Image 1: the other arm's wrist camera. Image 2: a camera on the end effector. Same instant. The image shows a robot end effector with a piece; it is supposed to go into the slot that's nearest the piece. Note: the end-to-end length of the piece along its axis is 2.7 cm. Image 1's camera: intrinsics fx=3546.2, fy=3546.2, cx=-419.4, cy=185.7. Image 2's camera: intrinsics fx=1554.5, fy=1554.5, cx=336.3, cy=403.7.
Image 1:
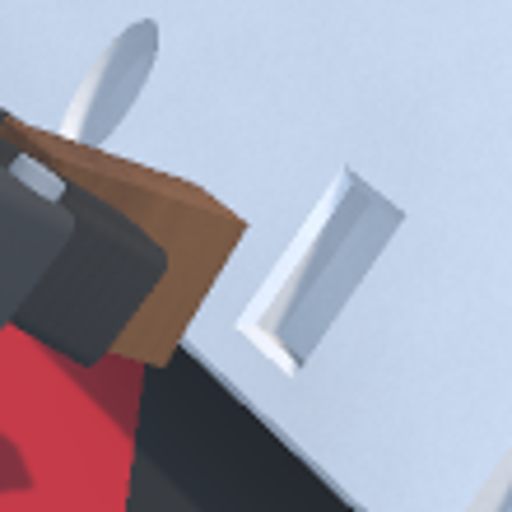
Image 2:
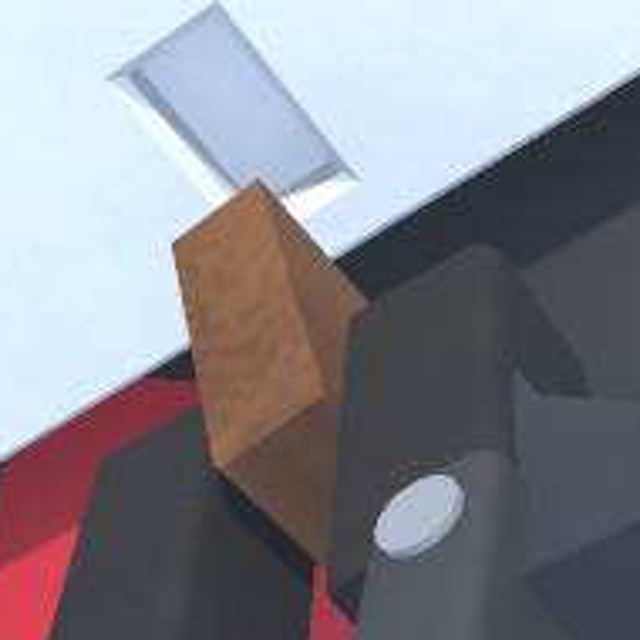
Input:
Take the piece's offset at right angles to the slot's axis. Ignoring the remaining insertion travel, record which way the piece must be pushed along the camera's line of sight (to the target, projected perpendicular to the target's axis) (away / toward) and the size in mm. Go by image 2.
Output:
Toward, 4.7 mm
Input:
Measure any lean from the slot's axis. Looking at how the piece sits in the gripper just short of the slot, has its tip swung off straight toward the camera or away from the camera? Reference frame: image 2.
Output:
Its tip has swung 3° away from the camera.
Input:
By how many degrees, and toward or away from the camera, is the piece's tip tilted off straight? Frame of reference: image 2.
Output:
3 degrees, away from the camera.
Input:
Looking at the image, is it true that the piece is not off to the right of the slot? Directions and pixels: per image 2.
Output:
No
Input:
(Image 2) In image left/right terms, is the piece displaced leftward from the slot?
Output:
No
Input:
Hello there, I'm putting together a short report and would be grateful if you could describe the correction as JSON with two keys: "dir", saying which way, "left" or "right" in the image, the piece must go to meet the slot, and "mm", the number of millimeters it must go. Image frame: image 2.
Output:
{"dir": "left", "mm": 4.2}
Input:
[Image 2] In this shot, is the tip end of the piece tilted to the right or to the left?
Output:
It's tilted to the left.
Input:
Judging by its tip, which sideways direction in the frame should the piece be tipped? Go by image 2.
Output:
Right
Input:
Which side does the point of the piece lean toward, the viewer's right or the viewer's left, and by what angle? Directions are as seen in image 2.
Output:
The viewer's left, 10°
